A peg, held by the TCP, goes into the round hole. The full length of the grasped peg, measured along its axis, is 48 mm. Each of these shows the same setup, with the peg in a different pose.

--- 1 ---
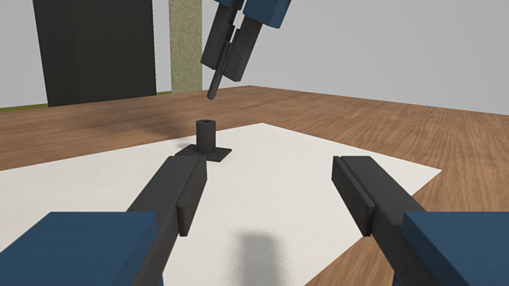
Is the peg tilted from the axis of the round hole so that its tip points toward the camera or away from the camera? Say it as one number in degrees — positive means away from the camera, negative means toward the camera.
12
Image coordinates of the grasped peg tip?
[209, 99]
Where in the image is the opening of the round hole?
[206, 121]
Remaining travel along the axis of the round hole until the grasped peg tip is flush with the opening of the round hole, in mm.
19 mm

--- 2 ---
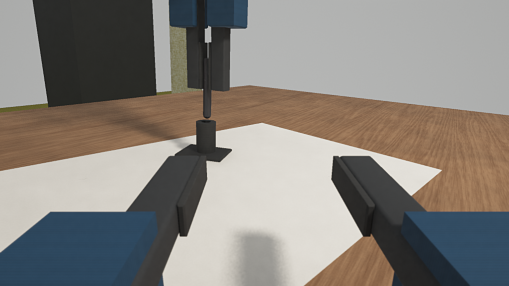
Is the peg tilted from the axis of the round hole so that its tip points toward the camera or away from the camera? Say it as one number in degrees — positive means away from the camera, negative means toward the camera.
0
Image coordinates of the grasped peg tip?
[207, 118]
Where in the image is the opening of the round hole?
[206, 121]
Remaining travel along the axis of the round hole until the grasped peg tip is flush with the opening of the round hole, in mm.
3 mm

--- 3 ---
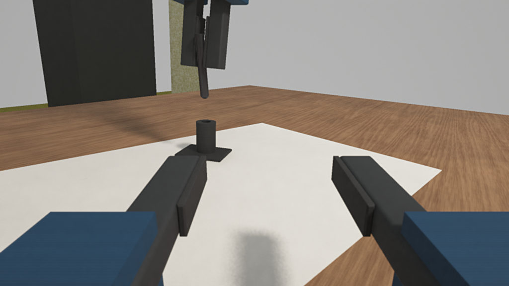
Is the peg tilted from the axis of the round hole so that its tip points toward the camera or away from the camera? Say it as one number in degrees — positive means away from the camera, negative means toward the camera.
5
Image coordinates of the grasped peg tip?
[205, 98]
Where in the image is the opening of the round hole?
[206, 121]
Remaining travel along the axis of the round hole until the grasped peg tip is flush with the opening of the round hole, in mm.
21 mm

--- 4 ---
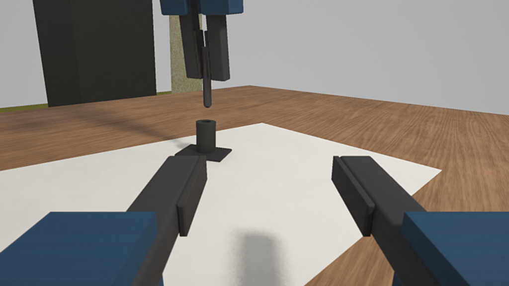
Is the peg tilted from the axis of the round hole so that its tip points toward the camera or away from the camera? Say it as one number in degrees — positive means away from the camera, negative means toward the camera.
8
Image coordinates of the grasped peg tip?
[207, 107]
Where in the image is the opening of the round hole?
[206, 121]
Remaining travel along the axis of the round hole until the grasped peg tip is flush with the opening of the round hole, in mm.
12 mm

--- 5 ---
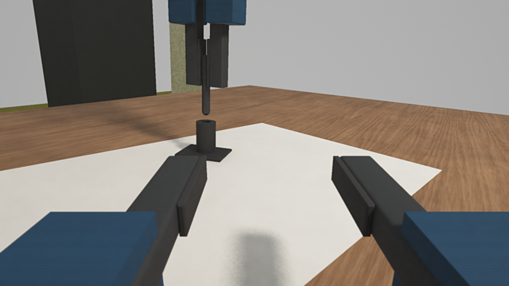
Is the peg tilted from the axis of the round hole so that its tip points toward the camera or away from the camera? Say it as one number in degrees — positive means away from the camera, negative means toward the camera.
0
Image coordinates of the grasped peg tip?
[206, 115]
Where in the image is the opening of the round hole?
[206, 121]
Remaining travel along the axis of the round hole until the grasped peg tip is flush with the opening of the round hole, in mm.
5 mm

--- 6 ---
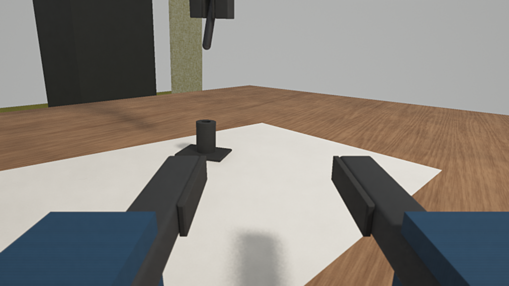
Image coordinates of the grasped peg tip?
[205, 49]
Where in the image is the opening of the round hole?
[206, 121]
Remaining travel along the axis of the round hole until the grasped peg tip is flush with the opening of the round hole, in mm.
58 mm

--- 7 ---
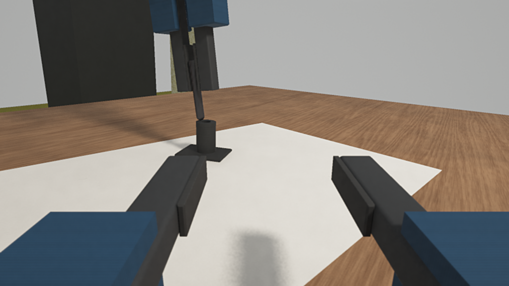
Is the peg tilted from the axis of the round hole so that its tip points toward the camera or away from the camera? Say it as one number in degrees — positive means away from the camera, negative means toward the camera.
0
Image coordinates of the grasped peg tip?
[200, 120]
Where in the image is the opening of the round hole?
[206, 121]
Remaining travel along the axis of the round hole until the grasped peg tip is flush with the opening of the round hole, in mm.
1 mm

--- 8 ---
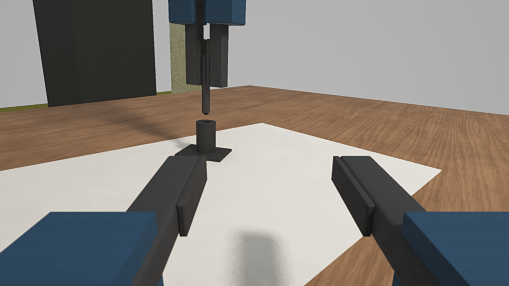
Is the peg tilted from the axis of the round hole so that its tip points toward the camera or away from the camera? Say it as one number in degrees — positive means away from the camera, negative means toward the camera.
0
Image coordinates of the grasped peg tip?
[205, 114]
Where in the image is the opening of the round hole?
[206, 121]
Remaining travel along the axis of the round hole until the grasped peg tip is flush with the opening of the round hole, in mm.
5 mm
